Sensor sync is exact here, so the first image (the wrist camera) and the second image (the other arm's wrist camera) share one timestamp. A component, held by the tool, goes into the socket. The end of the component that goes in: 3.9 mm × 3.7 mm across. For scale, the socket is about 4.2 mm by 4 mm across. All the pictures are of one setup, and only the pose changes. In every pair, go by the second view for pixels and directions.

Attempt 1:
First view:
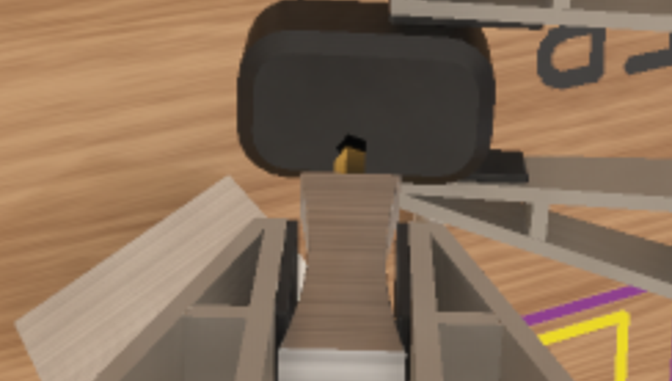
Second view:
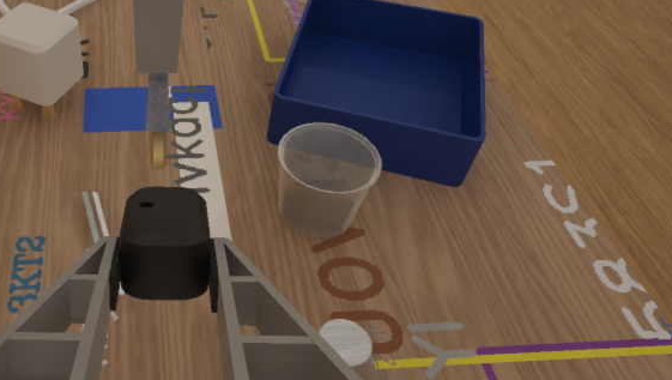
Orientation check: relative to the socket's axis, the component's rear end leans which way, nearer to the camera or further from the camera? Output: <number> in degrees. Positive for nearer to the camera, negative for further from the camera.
0
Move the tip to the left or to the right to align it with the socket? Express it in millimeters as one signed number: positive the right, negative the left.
-3
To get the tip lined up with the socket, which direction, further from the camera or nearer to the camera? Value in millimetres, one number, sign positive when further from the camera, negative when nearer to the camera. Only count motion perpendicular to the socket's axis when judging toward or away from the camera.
0

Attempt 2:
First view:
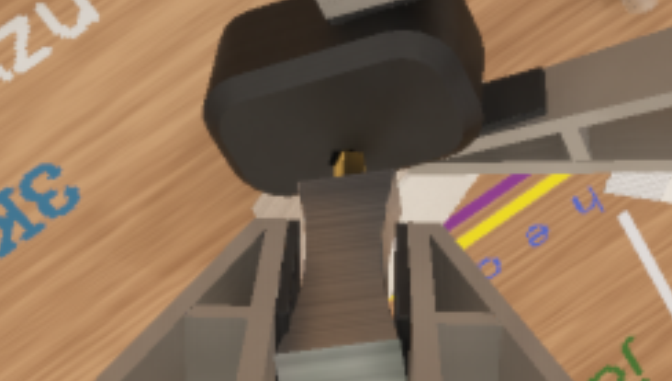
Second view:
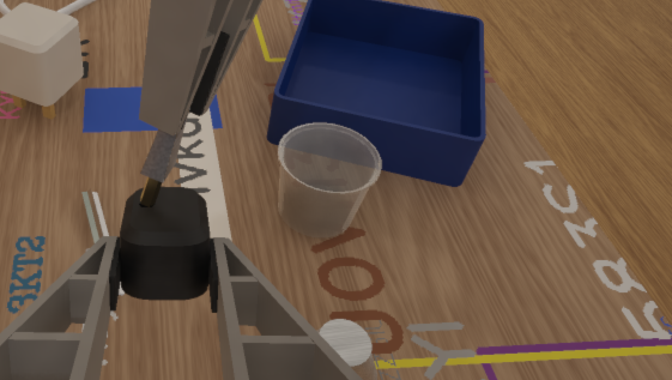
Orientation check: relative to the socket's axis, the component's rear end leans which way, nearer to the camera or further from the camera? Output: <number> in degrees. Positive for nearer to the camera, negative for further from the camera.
12
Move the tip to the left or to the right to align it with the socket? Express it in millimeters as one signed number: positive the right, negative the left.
0
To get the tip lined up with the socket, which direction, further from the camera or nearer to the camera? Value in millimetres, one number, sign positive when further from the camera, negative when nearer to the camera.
1

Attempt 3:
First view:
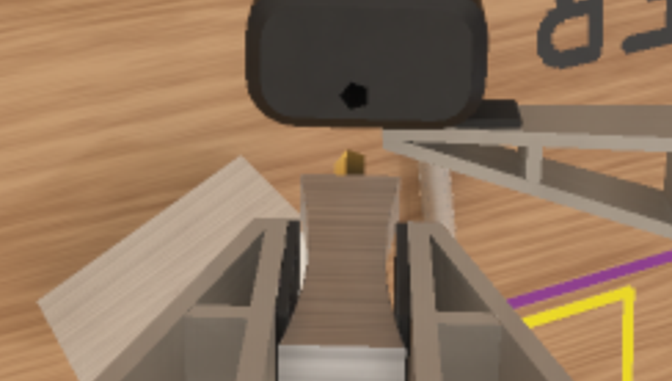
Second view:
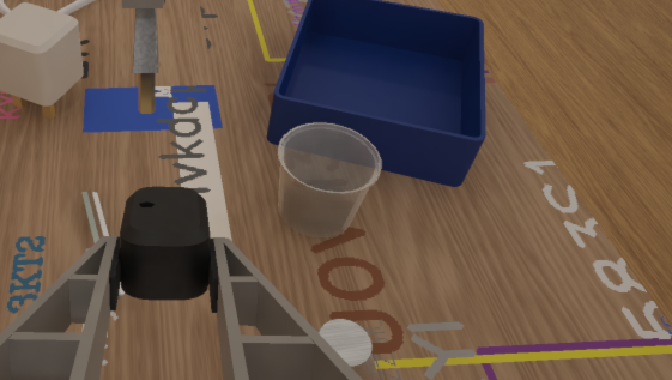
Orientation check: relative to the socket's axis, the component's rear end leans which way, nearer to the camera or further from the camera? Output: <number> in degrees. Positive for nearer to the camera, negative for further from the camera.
0
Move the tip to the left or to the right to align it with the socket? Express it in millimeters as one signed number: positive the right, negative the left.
0
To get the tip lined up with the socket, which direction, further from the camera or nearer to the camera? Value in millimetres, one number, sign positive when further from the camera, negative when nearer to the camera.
0

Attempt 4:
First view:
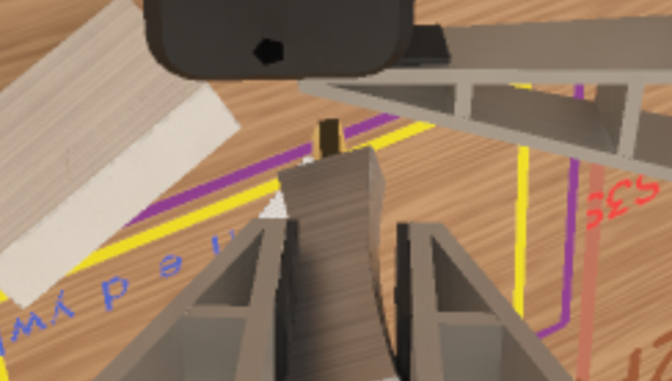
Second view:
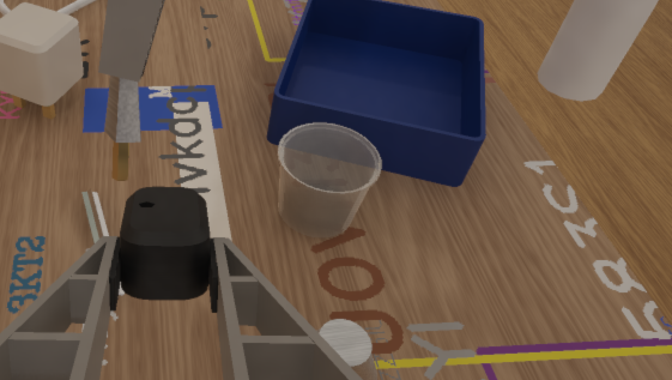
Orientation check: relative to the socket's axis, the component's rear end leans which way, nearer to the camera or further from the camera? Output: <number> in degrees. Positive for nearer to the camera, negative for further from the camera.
-2
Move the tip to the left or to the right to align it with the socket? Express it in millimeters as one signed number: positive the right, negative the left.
6
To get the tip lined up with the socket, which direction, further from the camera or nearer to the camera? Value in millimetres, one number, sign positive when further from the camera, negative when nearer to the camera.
6

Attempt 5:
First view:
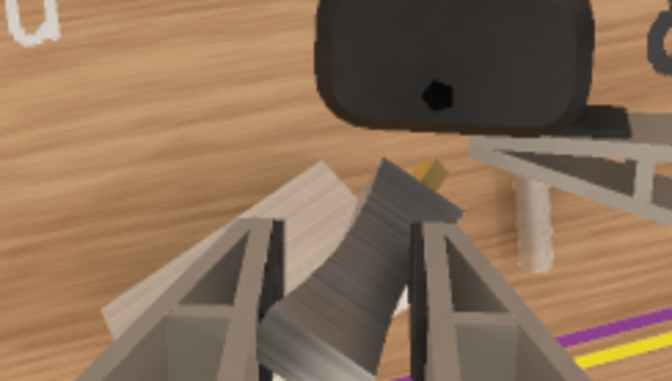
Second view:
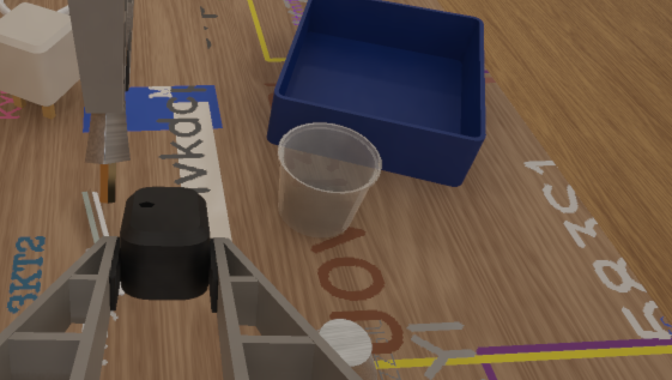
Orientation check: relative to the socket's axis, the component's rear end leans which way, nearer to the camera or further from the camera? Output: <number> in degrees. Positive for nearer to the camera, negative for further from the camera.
-11
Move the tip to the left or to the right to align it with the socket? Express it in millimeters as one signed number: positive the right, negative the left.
10
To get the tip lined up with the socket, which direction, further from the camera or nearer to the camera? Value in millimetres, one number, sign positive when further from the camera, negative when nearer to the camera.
-1
